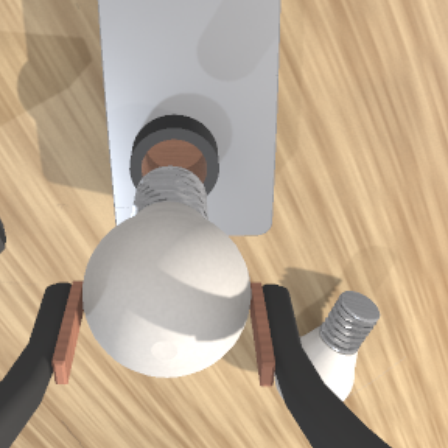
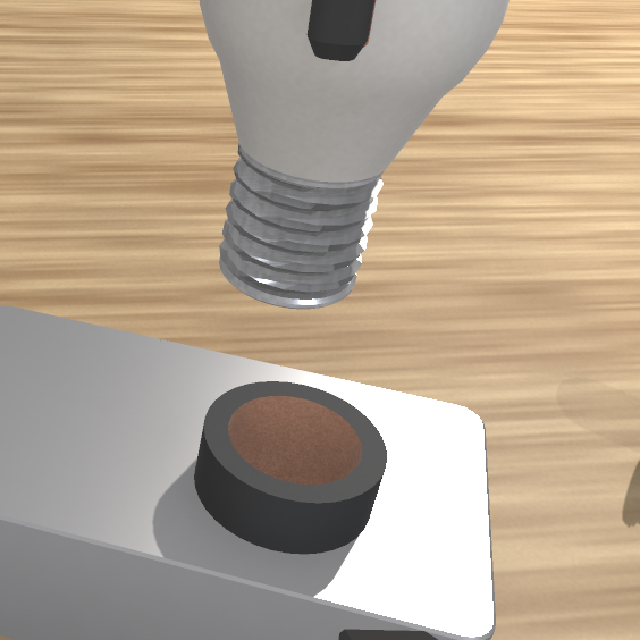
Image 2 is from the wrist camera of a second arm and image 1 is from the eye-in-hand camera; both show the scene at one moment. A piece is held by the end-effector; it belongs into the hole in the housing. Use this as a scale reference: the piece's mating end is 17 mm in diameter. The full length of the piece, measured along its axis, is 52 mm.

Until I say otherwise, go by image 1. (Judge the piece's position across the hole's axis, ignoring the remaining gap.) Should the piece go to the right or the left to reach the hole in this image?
The right
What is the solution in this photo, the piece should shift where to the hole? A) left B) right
B
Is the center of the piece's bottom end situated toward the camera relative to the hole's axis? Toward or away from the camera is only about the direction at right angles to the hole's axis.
yes
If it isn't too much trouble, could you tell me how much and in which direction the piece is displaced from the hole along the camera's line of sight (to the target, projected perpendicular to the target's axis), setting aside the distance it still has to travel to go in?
5.8 mm toward the camera
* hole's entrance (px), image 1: [174, 169]
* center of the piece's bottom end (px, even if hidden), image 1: [170, 196]
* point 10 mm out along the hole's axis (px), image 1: [173, 187]
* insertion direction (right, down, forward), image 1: [0.00, -0.48, 0.88]
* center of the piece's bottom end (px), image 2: [285, 273]
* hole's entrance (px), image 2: [294, 438]
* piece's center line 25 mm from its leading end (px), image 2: [328, 79]
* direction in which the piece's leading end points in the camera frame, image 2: [-0.06, 0.82, 0.57]
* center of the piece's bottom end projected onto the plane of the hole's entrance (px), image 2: [251, 429]
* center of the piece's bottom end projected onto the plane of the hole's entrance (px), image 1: [172, 149]
